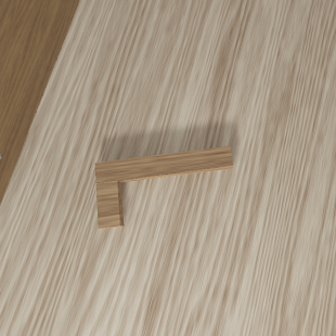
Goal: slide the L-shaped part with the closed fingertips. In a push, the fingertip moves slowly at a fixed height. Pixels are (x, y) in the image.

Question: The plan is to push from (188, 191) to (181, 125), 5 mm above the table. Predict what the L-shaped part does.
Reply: It slides, and turns counterclockwise by about 45° (seen from above).
